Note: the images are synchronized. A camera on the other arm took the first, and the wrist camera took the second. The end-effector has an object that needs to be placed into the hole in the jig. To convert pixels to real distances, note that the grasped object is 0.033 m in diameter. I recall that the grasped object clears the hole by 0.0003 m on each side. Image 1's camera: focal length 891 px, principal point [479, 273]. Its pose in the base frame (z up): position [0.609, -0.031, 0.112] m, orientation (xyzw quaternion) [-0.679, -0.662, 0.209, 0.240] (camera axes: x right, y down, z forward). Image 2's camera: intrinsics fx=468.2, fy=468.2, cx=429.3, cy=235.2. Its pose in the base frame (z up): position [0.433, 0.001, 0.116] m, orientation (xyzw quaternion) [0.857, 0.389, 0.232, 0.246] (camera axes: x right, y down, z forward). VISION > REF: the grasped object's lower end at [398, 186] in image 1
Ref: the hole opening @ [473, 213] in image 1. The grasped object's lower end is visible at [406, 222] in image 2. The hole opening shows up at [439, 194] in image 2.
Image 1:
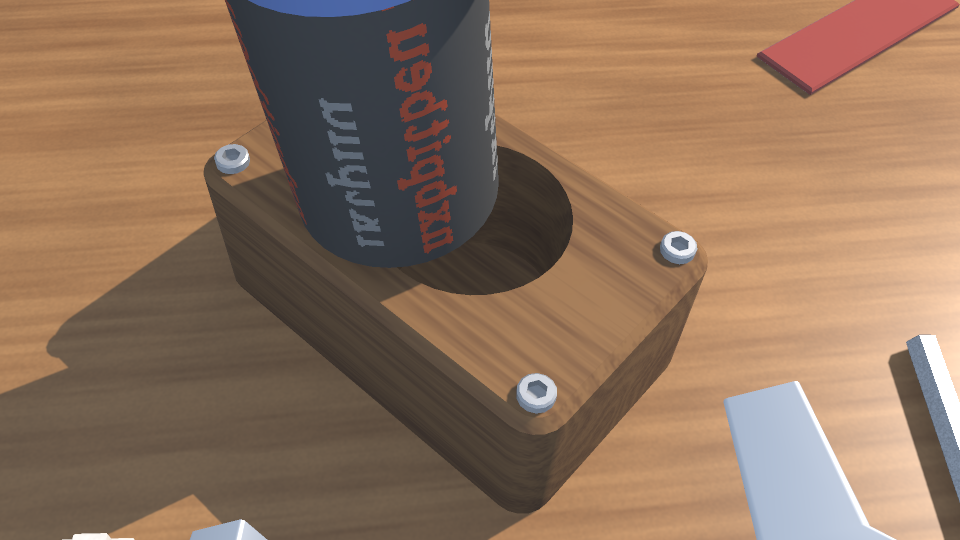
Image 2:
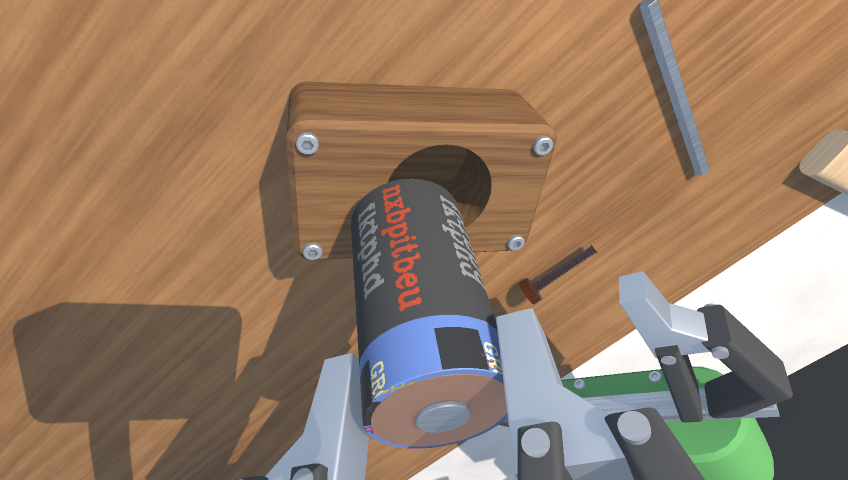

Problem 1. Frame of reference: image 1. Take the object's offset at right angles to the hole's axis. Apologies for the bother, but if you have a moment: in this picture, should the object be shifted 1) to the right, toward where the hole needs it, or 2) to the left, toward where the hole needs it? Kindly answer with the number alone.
1
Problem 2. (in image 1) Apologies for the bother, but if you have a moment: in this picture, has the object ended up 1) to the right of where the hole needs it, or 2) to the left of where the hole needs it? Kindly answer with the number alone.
2
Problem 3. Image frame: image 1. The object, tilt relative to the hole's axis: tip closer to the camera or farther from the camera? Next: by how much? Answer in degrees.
2 degrees farther
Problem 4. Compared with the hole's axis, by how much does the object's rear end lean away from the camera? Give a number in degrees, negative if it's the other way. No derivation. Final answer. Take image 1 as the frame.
-2
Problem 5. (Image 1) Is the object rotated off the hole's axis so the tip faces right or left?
Right
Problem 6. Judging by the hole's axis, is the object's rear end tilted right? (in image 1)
No
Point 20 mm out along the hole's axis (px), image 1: [476, 125]
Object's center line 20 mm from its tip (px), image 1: [380, 97]
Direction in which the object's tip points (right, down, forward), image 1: [0.05, 0.57, 0.82]
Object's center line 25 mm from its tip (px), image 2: [417, 284]
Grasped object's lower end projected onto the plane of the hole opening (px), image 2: [403, 214]
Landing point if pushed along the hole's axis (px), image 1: [399, 204]
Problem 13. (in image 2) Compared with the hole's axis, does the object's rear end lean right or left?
Left
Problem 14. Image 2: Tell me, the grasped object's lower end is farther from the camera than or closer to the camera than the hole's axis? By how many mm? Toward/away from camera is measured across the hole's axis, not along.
3 mm farther
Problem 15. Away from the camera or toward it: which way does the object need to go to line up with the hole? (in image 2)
toward
